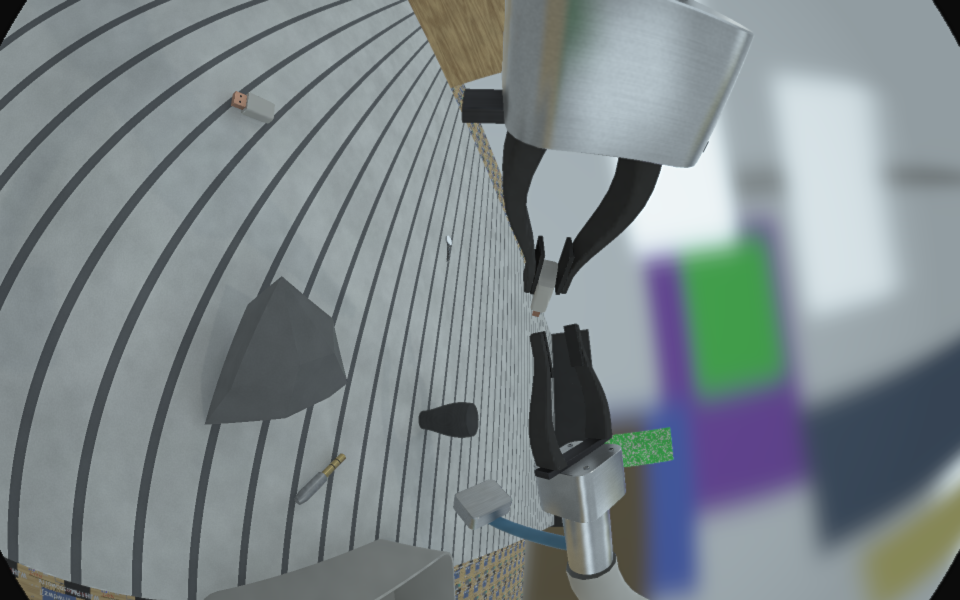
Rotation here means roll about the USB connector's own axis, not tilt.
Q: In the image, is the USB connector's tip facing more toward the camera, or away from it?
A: away

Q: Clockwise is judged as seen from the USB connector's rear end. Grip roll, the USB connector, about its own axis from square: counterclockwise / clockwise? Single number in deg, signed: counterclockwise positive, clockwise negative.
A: -13
